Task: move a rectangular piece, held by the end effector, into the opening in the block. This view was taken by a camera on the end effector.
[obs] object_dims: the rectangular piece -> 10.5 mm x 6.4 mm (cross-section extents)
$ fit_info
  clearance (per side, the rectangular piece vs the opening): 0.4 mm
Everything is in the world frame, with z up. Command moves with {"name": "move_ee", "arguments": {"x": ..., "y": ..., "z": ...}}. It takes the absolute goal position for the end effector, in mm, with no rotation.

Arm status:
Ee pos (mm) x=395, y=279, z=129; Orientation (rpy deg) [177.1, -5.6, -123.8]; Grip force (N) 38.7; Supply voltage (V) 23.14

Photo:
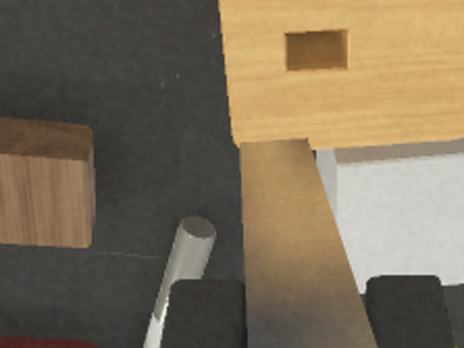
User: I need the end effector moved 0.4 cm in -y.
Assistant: {"name": "move_ee", "arguments": {"x": 395, "y": 275, "z": 129}}
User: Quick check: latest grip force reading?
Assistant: 38.7 N
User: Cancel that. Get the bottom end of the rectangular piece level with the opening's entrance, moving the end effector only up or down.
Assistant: {"name": "move_ee", "arguments": {"x": 395, "y": 279, "z": 100}}
